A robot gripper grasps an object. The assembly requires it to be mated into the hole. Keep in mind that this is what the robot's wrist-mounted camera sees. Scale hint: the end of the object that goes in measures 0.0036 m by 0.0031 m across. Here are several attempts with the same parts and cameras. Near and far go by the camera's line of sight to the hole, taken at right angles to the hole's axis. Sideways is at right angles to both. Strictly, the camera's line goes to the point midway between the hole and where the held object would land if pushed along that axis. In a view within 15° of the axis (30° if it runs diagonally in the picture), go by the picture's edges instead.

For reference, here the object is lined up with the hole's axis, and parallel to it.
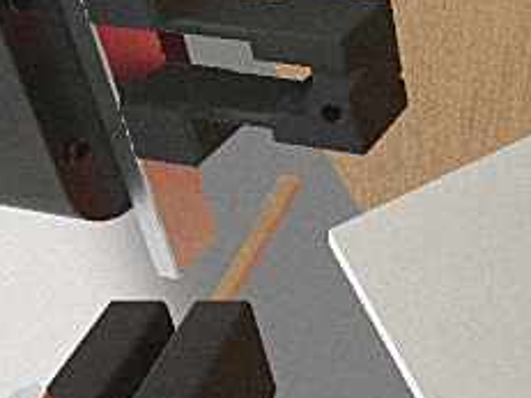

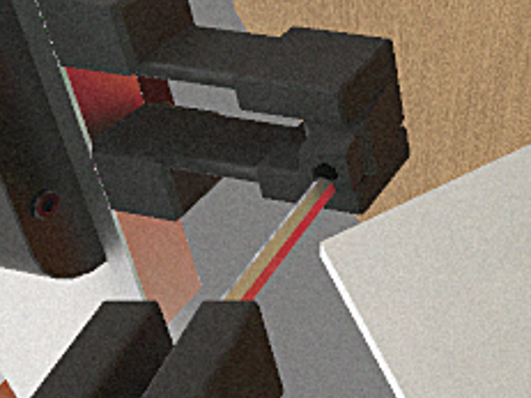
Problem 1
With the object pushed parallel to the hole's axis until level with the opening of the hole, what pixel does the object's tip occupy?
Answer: (326, 182)
